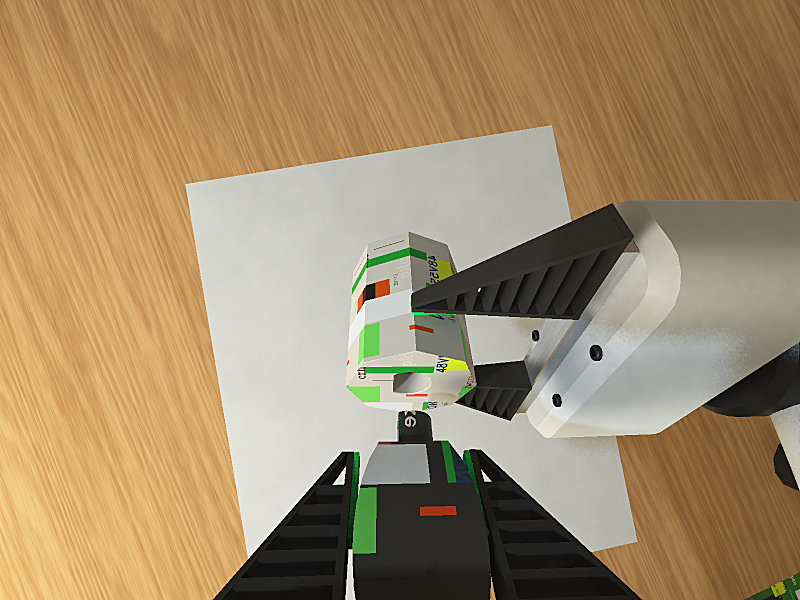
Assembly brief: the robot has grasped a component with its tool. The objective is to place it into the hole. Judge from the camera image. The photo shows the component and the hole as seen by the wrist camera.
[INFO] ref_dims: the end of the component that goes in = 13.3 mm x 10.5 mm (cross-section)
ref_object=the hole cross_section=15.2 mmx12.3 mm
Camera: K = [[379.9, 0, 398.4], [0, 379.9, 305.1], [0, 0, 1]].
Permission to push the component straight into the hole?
Yes. It's lined up and straight, so push it straight in.
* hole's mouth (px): x=408, y=383
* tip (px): x=409, y=418
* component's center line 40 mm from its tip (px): x=417, y=574
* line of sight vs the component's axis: 68°
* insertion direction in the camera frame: [-0.03, -0.78, 0.63]
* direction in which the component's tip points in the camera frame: [-0.03, -0.78, 0.63]
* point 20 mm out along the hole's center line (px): x=411, y=444
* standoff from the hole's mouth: 12 mm
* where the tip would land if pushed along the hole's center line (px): x=408, y=383
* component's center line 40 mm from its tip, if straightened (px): x=417, y=574
